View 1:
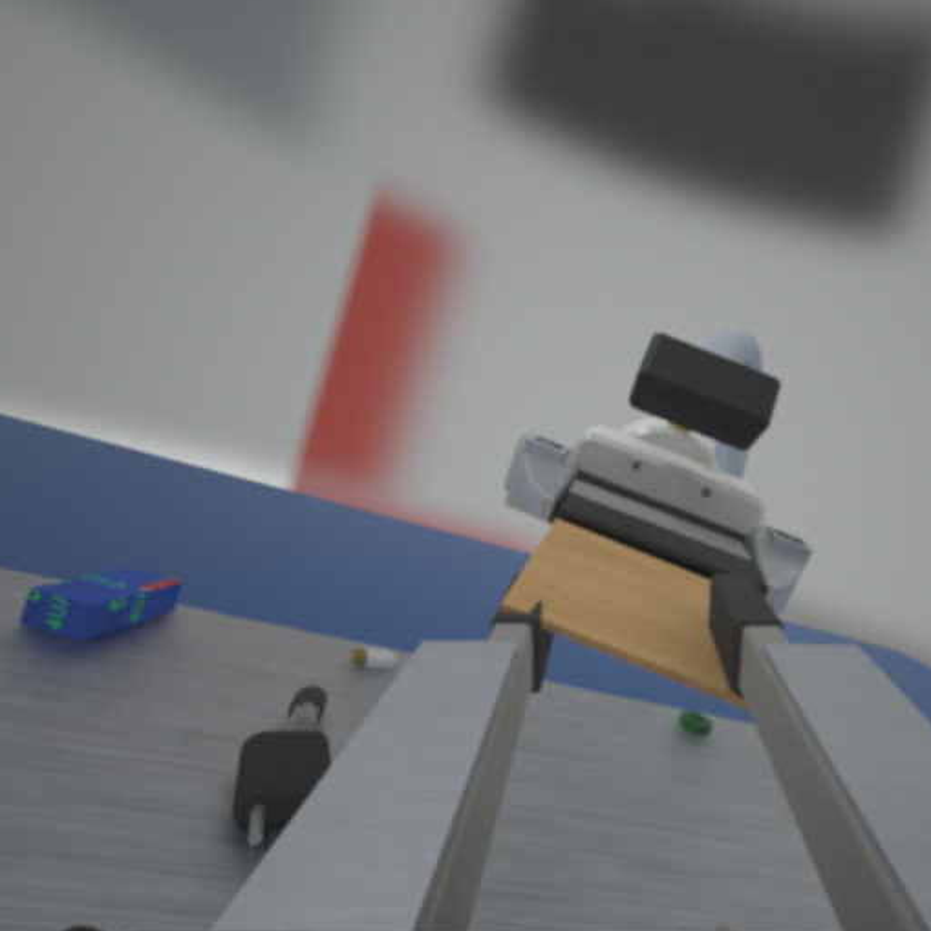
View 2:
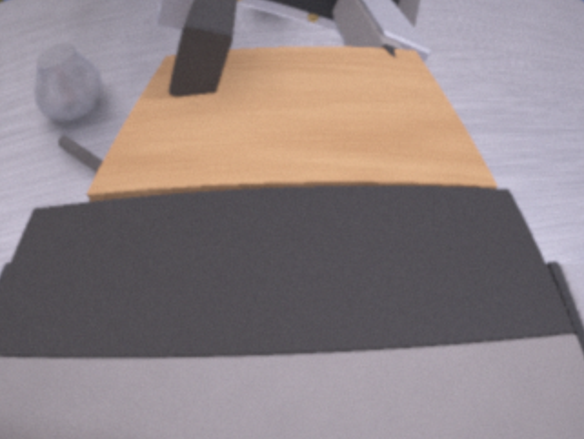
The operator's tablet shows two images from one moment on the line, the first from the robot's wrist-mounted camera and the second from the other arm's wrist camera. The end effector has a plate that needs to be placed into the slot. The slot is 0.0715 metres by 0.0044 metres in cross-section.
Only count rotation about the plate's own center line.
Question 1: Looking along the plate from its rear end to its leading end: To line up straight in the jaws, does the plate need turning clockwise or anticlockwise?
anticlockwise
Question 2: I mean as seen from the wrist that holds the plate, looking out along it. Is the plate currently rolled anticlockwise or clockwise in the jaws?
clockwise
